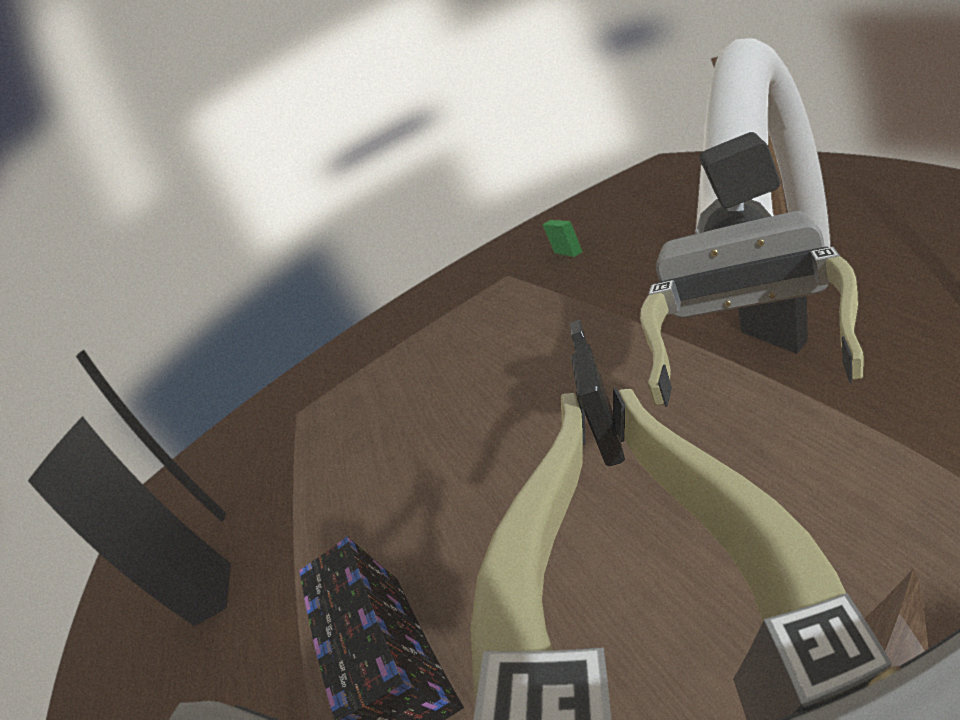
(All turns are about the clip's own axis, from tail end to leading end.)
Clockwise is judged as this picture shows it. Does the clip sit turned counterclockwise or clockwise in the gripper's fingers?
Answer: counterclockwise
